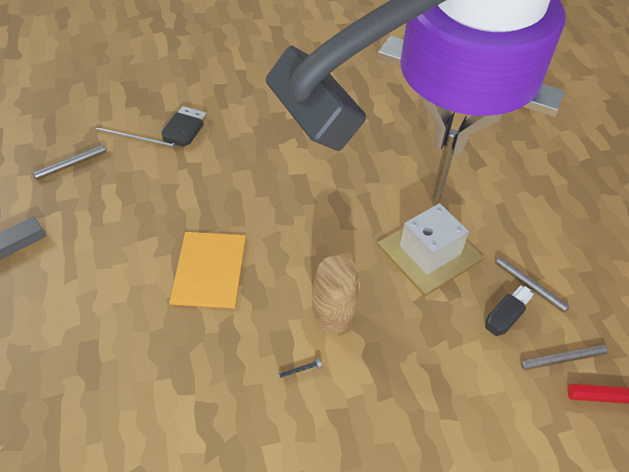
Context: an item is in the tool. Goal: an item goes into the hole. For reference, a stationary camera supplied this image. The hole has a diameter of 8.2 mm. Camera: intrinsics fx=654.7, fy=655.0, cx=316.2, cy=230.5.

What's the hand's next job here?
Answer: It's lined up and straight, so guide it straight in.
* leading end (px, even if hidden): (436, 198)
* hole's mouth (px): (427, 231)
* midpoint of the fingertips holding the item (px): (450, 145)
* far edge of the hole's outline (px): (428, 227)
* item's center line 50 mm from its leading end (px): (448, 150)
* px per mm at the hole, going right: 1.3
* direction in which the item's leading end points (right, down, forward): [-0.02, 0.61, 0.79]
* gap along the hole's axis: 40 mm
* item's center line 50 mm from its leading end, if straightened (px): (449, 150)
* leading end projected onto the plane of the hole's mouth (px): (427, 231)
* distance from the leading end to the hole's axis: 0 mm
